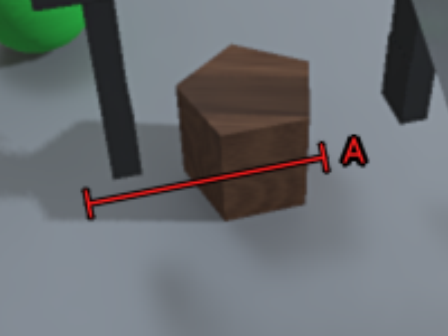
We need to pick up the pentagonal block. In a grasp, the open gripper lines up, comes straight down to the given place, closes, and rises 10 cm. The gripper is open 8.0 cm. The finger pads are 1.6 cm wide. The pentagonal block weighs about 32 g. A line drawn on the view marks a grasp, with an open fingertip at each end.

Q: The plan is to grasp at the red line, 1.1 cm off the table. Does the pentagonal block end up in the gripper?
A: Yes
